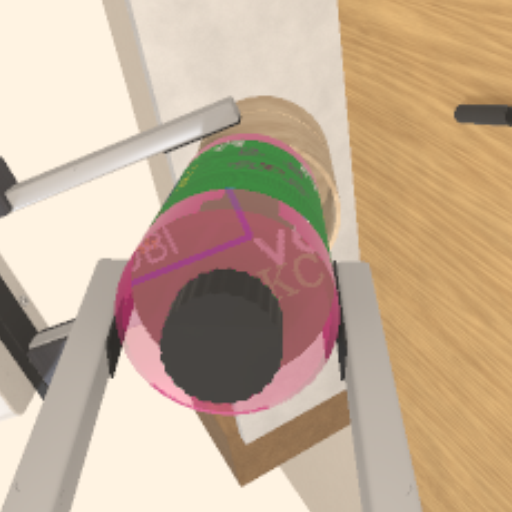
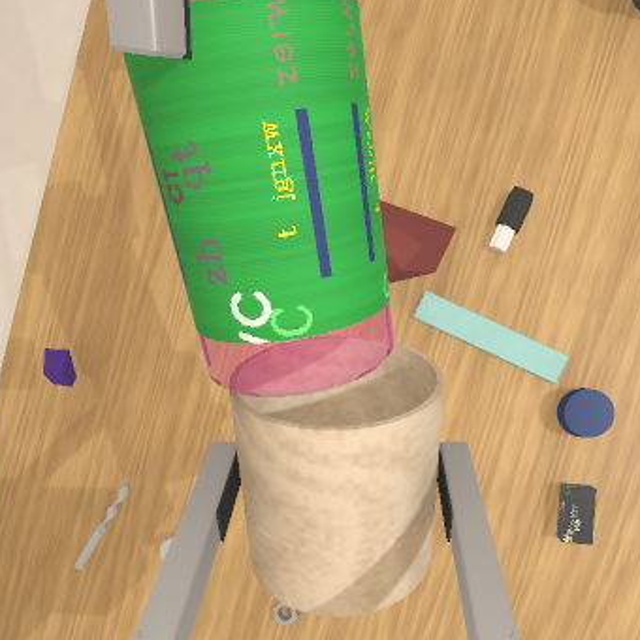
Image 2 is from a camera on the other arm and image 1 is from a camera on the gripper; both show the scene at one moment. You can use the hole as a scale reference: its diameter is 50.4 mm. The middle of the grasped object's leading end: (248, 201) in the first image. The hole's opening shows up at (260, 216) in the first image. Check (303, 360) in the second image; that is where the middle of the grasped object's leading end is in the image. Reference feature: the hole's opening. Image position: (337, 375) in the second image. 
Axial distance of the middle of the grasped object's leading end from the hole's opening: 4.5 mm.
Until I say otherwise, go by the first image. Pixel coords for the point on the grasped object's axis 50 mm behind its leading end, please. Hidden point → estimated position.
(238, 255)
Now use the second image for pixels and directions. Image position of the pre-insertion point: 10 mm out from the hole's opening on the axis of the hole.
(336, 338)
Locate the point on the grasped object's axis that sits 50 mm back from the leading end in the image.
(262, 138)
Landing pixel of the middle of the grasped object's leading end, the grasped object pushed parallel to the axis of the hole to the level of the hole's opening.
(304, 376)
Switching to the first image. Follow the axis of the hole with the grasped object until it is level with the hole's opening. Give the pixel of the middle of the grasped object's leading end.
(249, 196)
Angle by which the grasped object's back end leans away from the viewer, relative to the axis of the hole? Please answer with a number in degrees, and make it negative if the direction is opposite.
-7
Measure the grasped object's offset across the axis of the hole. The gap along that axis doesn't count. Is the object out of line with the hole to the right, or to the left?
left
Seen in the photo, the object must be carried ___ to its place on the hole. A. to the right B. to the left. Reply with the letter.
A
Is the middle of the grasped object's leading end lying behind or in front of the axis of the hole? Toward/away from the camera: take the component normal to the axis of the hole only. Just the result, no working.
in front
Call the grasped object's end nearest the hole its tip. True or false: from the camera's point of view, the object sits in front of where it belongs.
True
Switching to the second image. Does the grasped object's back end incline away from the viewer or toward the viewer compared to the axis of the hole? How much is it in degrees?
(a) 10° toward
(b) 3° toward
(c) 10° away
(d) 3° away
d
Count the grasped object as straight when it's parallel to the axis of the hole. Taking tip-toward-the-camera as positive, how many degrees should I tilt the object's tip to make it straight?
-3 degrees
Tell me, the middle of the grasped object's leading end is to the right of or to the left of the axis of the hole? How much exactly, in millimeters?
left, 8.2 mm
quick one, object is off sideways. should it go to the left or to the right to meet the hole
to the right
